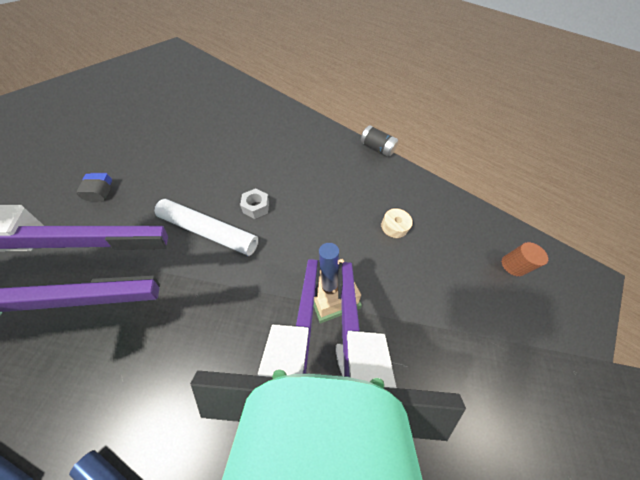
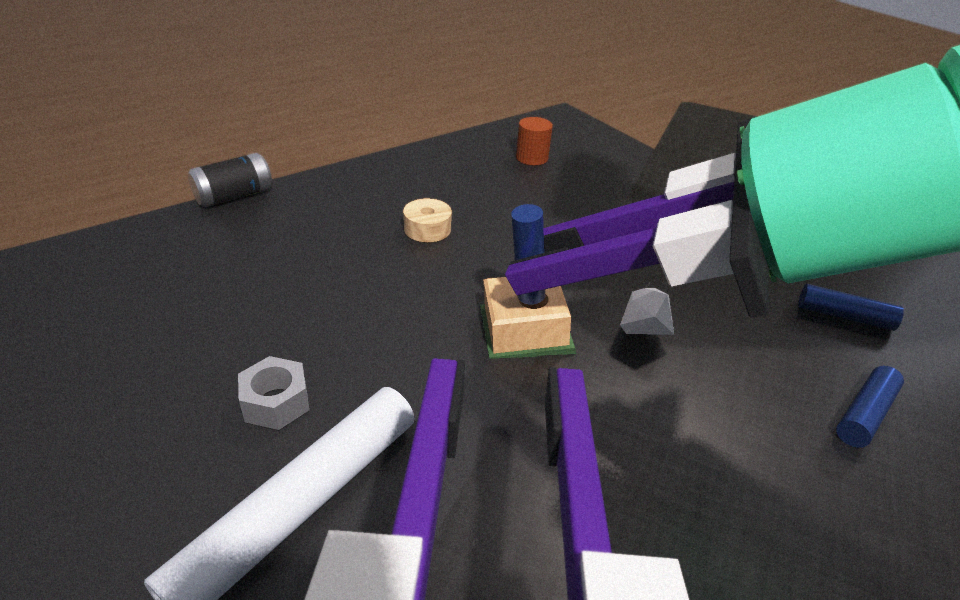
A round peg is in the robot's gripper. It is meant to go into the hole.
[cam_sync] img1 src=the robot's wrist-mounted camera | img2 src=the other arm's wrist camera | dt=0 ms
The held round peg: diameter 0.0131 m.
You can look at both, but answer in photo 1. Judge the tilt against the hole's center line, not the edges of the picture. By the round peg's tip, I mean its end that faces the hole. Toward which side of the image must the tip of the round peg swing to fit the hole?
Left
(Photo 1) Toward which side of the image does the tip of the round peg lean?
Right
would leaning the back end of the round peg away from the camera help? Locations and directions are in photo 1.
no
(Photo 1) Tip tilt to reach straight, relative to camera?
2° away from the camera.
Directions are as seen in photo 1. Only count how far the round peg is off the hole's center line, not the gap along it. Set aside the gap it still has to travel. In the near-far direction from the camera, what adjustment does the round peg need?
Move it nearer the camera.
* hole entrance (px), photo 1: (330, 286)
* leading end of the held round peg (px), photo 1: (329, 283)
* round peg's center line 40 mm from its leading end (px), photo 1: (329, 255)
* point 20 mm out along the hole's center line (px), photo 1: (331, 274)
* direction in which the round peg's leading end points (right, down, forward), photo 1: [0.04, 0.63, 0.78]
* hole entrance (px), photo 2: (533, 299)
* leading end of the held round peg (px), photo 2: (531, 294)
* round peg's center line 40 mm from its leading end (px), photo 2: (527, 224)
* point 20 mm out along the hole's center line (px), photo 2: (533, 264)
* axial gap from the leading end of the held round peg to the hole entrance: 3.2 mm
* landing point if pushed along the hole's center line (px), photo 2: (531, 300)
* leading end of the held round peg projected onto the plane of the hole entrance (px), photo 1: (329, 285)
